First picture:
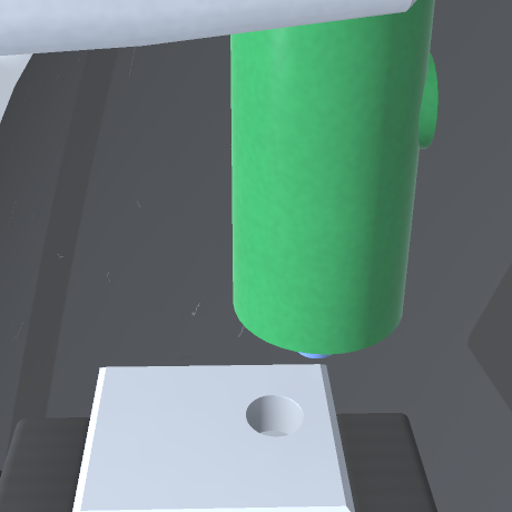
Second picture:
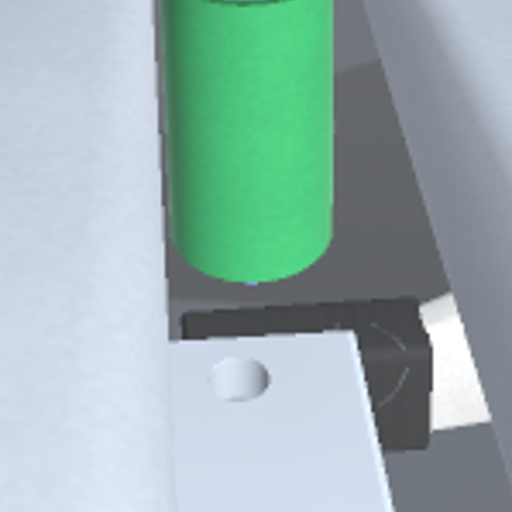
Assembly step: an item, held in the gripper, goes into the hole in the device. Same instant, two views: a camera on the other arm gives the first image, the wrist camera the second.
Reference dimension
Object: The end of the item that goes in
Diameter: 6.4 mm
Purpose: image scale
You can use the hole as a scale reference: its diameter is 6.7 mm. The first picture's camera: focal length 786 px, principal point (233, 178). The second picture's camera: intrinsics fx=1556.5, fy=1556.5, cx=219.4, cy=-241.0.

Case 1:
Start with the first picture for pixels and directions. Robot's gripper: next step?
Move the item 0.0041 m to the left and 0.0012 m away from the viewer. Then slide it straight in.
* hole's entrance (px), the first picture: (274, 415)
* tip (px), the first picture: (315, 345)
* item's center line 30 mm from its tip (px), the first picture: (327, 77)
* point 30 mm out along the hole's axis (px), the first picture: (283, 184)
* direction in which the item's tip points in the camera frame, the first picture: [0.01, 0.90, 0.44]
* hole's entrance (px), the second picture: (239, 378)
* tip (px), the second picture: (251, 269)
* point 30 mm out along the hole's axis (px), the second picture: (238, 148)
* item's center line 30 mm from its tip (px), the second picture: (247, 32)
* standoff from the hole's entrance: 0.0115 m
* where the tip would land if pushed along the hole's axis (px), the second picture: (251, 352)
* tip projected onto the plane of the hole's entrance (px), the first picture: (309, 425)
